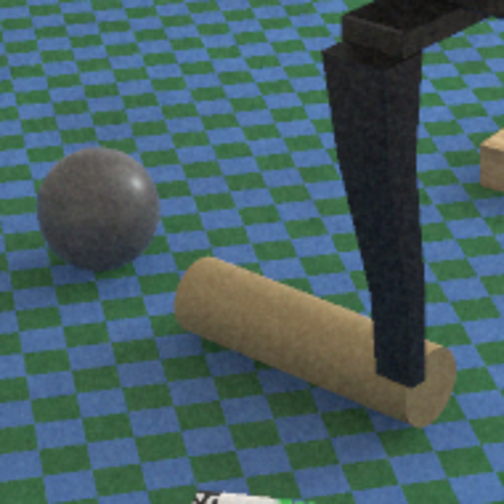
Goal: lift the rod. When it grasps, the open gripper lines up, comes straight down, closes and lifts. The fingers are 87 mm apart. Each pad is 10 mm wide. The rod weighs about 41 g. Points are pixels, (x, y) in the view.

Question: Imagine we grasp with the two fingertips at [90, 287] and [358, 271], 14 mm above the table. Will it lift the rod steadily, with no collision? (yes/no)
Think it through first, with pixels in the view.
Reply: Way in: clear.
The fingers overlap it by 11 mm from their tips.
They meet a corner or a slope.
That's too steep for friction to hold.
Answer: no
